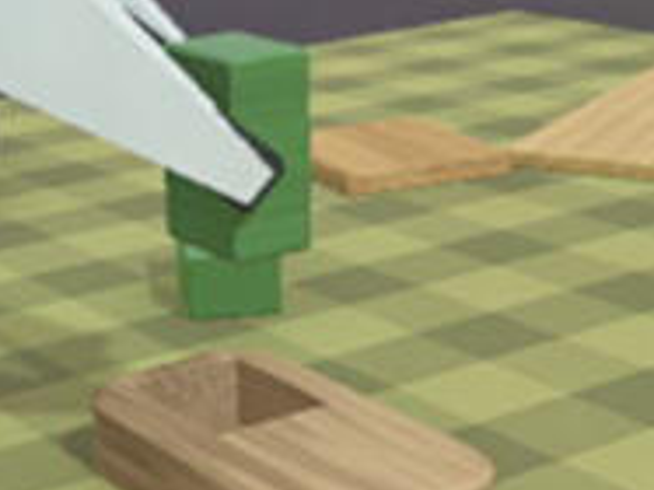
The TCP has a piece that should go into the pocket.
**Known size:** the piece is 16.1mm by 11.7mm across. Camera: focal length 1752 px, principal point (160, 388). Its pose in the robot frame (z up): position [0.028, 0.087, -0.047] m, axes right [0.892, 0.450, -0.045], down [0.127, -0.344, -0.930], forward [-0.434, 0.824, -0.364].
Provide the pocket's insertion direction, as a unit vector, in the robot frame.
[0.00, 0.00, -1.00]
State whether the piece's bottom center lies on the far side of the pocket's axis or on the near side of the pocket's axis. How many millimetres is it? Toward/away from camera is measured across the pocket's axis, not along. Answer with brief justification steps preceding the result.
Bottom at (238, 244), pocket at (227, 394)
Gap along the axis ≈ 21.1 mm
Pushed straight in, it lands at (243, 396)
Its miss has a component of 1.9 px to the near side
Scale that way ≈ 2.75 px/mm
Offset = 1.9 / 2.75 = 0.7 mm
Final answer: Near side, 0.7 mm
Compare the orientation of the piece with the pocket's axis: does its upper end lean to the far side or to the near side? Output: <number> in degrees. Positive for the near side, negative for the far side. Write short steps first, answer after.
If it were straight, the piece would be seen about 73° from end-on
It's seen about 73° from end-on
Its upper end leans 73 - 73 = 0°
Final answer: 0
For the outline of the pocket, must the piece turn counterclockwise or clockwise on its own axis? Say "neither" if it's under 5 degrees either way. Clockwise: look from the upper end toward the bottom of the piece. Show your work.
Across its bottom, its midline runs from (204, 252) to (272, 236)
Matched to the pocket, that would run from (204, 252) to (272, 236)
So it's rolled about 0°
Final answer: neither
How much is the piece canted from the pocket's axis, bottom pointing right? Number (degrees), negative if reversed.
0
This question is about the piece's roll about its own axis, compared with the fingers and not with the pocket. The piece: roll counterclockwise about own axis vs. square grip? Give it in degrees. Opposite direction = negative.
+30
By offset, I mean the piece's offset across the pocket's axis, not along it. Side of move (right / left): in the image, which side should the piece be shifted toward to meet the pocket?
Left
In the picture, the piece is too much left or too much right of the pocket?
Too much right
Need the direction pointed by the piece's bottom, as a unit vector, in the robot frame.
[0.00, 0.00, -1.00]
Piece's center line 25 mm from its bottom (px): (233, 51)
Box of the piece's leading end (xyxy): [173, 224, 305, 265]
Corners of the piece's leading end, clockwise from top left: (173, 239), (240, 224), (305, 249), (236, 265)
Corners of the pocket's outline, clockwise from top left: (128, 385), (236, 357), (330, 403), (217, 436)
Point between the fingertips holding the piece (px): (258, 163)
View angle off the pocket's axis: 68 degrees
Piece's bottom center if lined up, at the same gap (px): (222, 243)
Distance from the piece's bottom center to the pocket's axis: 2.2 mm
